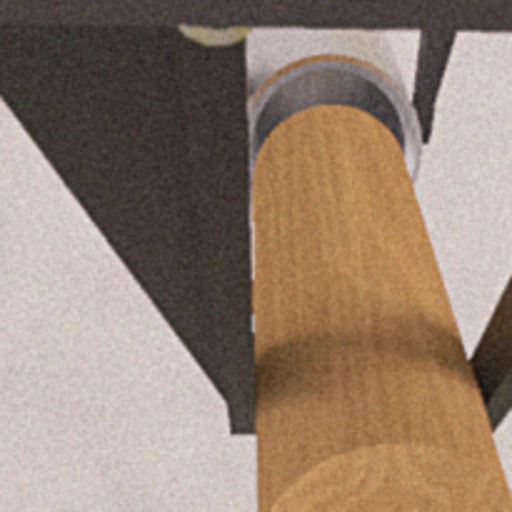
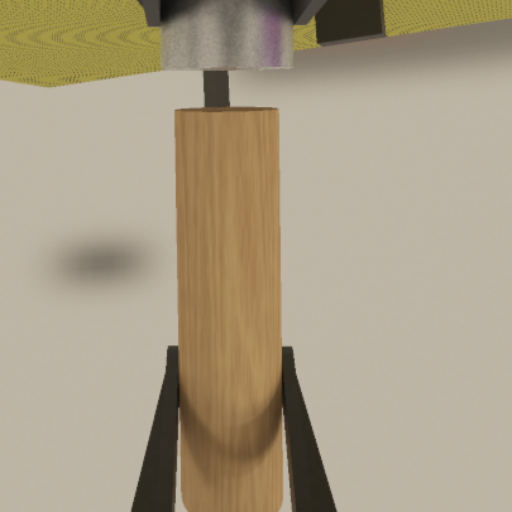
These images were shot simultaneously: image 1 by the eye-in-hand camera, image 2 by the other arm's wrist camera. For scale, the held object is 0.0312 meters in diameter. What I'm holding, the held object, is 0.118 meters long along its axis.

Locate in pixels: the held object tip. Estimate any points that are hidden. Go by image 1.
(330, 186)
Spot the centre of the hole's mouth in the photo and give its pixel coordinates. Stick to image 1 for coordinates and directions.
(329, 154)
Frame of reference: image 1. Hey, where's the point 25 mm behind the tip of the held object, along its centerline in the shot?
(338, 237)
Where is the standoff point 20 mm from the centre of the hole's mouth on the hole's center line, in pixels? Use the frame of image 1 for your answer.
(335, 189)
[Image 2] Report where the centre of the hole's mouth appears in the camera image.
(227, 69)
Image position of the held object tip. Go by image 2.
(226, 109)
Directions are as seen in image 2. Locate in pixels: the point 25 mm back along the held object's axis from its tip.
(227, 191)
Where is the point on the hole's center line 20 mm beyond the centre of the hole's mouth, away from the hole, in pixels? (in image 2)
(228, 136)
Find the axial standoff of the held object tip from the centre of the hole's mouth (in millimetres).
12
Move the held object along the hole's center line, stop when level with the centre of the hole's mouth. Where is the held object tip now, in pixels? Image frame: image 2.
(225, 69)
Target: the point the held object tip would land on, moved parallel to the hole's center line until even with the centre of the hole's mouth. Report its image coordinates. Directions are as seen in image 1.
(327, 165)
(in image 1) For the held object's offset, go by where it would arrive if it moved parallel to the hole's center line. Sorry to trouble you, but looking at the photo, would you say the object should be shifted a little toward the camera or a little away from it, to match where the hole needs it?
toward
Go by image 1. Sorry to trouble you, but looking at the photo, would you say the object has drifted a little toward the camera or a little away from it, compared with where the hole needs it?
away
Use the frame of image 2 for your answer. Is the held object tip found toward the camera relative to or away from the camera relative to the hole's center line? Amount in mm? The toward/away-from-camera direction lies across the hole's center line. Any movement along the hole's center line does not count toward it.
2 mm away
